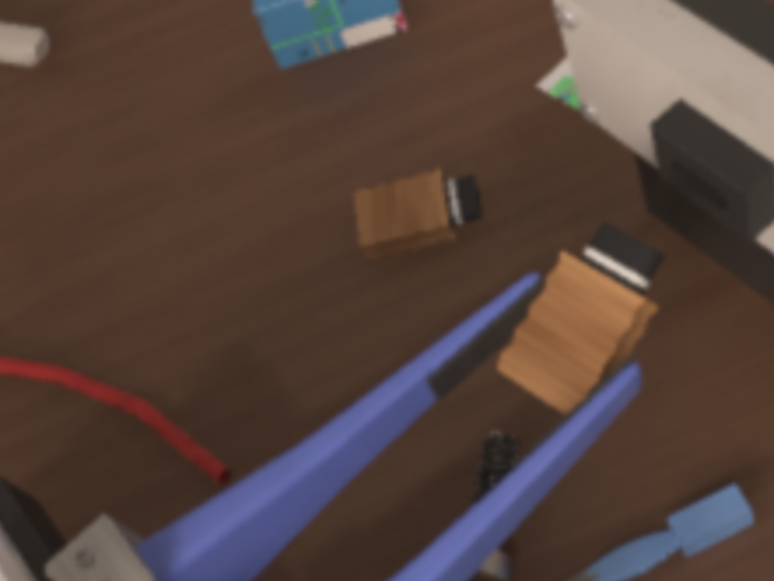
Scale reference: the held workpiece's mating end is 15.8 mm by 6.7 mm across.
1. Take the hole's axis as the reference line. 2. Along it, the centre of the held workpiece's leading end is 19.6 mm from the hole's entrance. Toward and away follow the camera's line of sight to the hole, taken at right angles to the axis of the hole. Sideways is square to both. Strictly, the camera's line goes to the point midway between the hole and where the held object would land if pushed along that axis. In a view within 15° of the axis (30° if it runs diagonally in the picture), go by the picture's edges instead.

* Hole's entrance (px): (699, 185)
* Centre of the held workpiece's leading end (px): (633, 238)
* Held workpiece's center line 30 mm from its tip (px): (561, 362)
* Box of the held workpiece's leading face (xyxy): [605, 221, 663, 255]
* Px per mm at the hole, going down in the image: 4.7
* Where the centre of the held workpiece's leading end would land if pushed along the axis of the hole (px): (699, 180)

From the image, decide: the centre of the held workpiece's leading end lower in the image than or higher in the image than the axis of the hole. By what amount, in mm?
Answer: Higher, 0.7 mm

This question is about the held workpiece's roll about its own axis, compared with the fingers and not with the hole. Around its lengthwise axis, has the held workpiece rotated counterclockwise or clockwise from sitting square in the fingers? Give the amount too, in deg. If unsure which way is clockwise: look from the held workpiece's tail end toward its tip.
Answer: Counterclockwise, 7 degrees

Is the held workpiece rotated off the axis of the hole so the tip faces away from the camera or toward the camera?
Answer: Toward

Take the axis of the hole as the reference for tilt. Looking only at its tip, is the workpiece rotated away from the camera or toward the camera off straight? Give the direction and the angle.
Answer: Toward the camera, 15°
